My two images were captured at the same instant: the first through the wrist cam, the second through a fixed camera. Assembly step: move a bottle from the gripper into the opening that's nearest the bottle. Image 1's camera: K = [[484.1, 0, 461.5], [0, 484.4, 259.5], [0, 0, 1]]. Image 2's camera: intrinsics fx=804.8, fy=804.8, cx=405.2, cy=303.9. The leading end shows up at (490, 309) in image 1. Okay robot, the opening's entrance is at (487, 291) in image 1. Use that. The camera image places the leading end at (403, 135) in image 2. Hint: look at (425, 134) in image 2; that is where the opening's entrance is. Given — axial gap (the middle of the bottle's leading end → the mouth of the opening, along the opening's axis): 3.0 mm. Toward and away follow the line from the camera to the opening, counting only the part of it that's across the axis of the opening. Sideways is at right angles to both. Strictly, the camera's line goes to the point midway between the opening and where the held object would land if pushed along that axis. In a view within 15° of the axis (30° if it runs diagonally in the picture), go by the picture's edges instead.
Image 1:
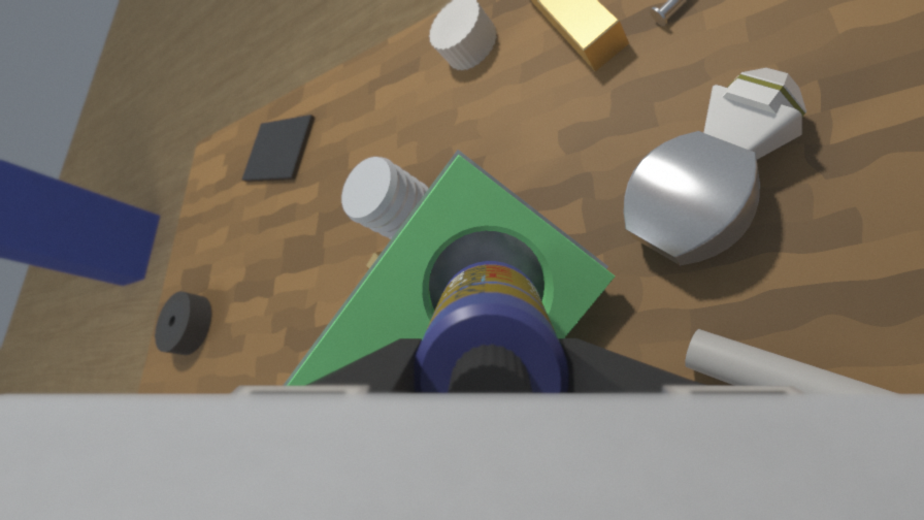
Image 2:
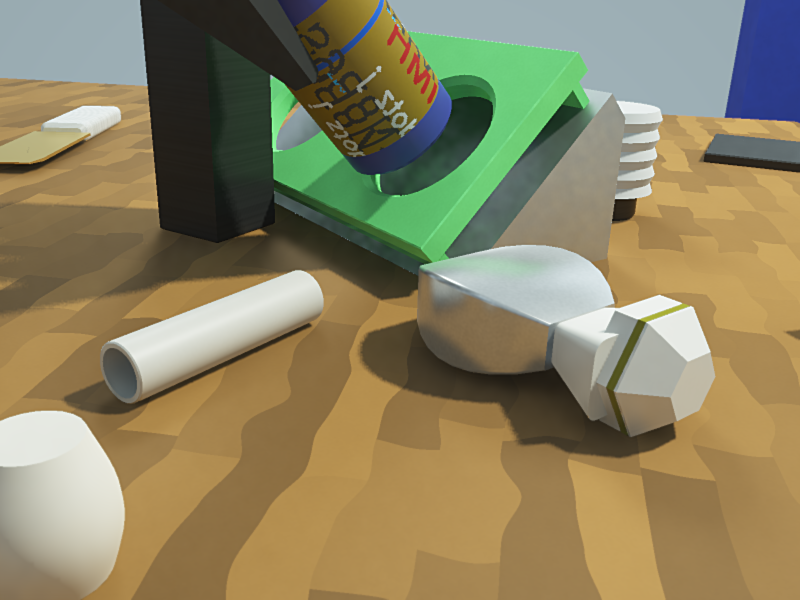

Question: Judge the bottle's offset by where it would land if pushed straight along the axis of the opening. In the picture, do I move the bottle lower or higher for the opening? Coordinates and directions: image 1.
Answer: Move it higher in the picture.
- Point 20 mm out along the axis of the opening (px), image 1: (491, 305)
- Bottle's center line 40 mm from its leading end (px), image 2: (323, 27)
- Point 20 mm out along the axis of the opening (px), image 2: (387, 85)
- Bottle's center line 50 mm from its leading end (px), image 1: (490, 360)
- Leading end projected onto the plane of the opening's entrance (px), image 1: (489, 307)
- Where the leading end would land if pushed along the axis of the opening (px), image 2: (408, 142)
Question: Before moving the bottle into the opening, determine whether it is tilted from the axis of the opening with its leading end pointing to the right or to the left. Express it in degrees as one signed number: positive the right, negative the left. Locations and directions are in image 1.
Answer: 3
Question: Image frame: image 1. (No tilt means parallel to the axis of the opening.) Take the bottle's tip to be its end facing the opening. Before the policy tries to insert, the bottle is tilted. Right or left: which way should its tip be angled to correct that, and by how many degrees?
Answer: Left, 3 degrees
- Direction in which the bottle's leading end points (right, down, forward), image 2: [0.53, 0.59, 0.62]
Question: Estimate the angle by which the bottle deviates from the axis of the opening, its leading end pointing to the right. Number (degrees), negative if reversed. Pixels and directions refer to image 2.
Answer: -2
